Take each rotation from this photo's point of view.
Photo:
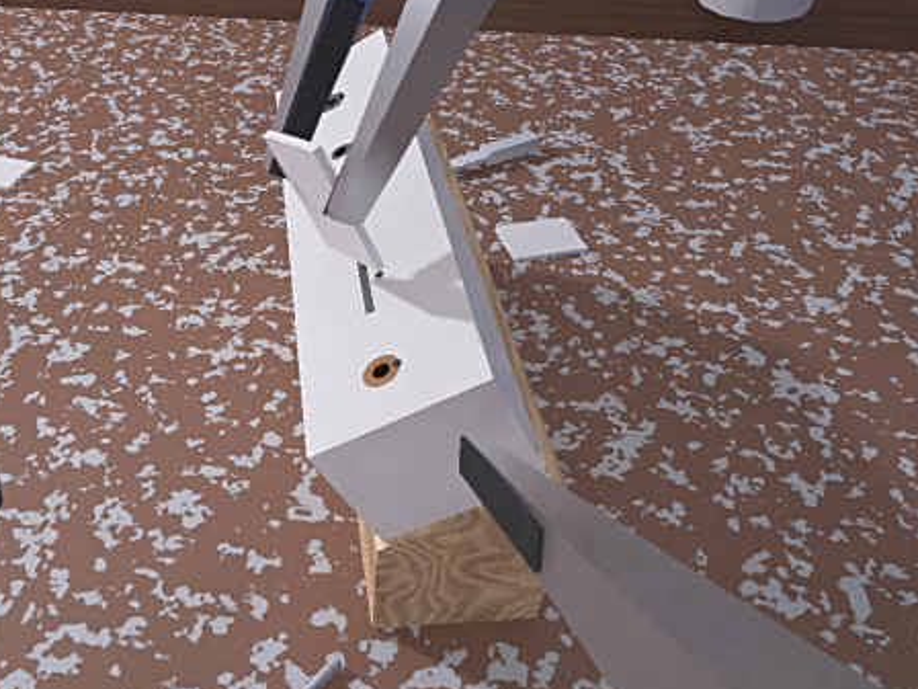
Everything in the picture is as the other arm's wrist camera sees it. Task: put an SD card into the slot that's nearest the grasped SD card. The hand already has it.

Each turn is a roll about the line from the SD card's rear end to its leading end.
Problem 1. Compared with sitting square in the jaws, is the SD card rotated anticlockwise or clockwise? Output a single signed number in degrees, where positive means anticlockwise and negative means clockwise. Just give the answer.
4
